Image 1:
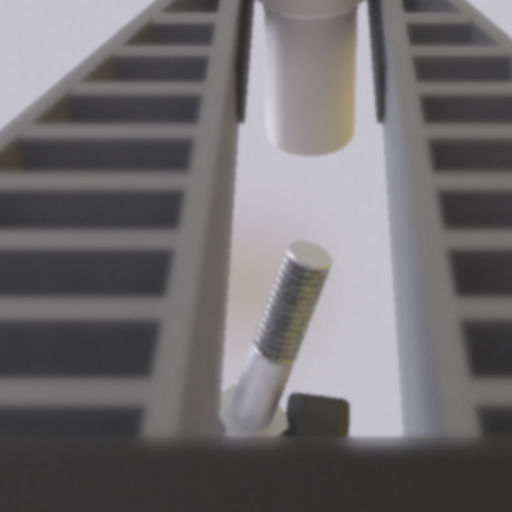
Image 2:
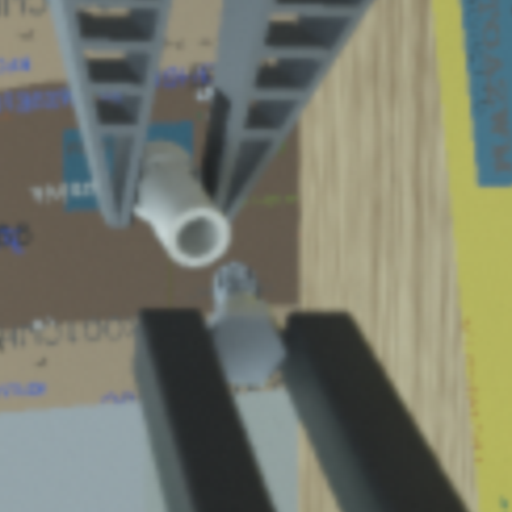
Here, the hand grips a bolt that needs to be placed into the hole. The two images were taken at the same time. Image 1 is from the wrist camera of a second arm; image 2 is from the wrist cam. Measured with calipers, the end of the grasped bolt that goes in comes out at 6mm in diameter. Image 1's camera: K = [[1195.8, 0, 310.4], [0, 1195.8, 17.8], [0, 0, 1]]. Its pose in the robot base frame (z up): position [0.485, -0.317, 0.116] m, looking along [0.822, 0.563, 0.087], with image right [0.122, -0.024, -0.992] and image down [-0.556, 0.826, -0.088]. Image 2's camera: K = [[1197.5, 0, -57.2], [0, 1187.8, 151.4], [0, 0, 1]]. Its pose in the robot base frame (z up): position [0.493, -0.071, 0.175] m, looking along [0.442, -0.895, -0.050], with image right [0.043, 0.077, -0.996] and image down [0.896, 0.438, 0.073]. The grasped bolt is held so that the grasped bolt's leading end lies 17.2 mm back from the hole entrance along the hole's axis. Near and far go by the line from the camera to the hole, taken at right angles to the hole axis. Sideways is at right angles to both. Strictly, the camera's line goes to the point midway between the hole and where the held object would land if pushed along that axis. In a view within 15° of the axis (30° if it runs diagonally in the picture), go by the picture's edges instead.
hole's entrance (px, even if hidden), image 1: (310, 129)
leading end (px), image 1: (310, 253)
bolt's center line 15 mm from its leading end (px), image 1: (272, 354)
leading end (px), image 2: (235, 281)
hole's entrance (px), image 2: (198, 237)
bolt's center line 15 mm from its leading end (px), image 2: (240, 314)
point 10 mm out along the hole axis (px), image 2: (218, 267)
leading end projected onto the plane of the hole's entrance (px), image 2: (199, 228)
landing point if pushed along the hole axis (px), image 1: (310, 138)

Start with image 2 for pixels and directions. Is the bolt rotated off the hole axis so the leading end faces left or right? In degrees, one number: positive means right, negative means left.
+7

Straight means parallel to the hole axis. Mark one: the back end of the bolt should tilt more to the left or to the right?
right

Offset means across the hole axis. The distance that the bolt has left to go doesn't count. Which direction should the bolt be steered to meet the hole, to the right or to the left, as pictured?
It should be steered to the left.

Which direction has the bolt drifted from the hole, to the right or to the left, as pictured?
It has drifted to the right.

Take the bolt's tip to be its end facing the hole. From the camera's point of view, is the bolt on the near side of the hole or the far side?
The near side.

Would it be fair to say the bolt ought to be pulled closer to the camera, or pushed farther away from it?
pushed

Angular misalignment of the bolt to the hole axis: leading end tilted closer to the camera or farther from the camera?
farther

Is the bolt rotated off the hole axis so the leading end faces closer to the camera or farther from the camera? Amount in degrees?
20° farther
